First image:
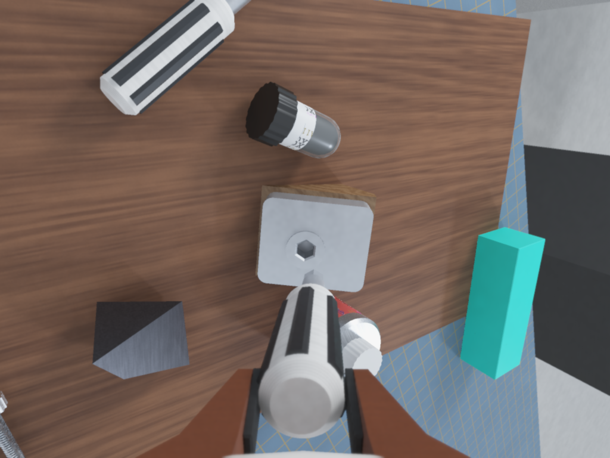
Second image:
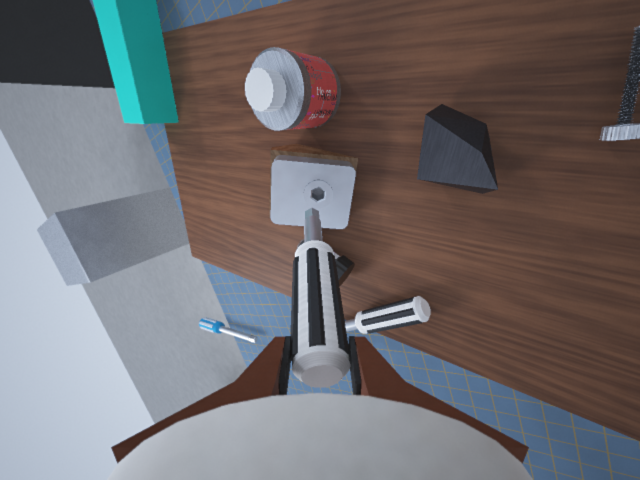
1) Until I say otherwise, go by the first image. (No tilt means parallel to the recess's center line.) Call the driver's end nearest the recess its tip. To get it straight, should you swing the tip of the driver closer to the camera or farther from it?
closer
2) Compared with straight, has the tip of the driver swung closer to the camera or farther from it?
farther
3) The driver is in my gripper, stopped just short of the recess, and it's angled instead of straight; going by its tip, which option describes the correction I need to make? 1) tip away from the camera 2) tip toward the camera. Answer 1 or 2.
2
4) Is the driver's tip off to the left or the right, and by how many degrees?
The right, 1.8°
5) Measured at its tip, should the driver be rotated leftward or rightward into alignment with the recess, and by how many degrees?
Leftward, 1.8°
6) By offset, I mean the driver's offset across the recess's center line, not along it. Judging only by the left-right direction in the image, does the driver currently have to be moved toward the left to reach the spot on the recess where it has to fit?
Yes
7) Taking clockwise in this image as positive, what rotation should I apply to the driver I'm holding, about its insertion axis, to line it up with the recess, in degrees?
+5.6°
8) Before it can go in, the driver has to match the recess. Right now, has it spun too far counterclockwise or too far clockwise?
counterclockwise
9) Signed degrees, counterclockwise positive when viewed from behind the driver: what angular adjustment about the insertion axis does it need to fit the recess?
-5.6
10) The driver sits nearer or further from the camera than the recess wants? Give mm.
Further, 1 mm.
